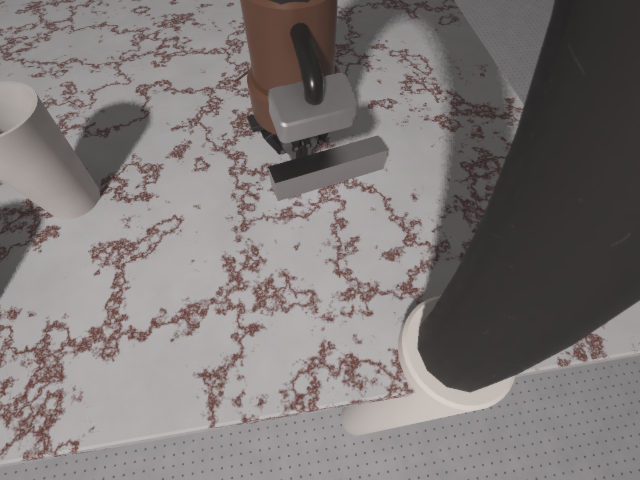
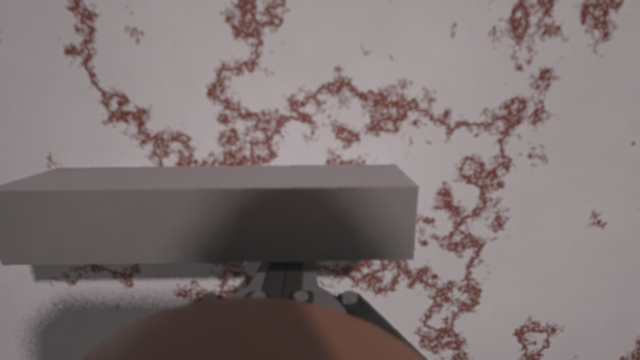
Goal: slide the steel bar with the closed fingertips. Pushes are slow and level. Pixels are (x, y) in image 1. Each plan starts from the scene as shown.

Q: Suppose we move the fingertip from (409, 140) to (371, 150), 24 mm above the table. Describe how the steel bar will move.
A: It slides along with almost no turn.

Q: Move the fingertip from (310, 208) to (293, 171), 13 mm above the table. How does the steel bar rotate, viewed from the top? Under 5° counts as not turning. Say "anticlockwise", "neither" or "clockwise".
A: clockwise

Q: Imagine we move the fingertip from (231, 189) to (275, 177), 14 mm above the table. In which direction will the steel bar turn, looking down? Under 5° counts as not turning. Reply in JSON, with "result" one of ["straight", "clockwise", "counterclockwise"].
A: {"result": "straight"}
